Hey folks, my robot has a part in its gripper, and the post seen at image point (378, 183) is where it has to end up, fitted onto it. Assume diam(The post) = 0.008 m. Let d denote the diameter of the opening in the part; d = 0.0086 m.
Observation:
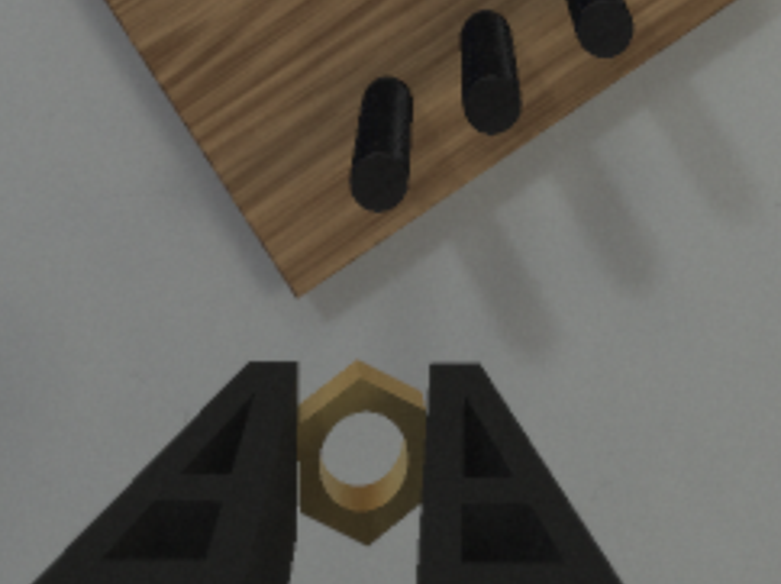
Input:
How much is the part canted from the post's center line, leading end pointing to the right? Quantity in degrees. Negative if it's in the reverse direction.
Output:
-4
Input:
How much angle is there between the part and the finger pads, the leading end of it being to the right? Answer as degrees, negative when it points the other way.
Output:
-7
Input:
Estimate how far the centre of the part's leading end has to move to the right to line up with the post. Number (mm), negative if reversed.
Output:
-1.0
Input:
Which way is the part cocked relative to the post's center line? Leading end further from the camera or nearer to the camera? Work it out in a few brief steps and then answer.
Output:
If it were straight, the part would be seen about 29° from end-on
It's seen about 17° from end-on
Its rear end leans 29 - 17 = 12° nearer to the camera, so its leading end points further from the camera
=> Further
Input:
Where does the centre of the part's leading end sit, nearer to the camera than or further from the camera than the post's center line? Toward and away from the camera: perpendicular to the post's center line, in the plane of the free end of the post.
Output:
Further
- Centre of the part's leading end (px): (360, 438)
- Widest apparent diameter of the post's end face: 59 px
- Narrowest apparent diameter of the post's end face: 58 px
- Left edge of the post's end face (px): (349, 180)
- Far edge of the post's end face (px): (375, 212)
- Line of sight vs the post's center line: 21 degrees
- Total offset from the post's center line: 8.4 mm
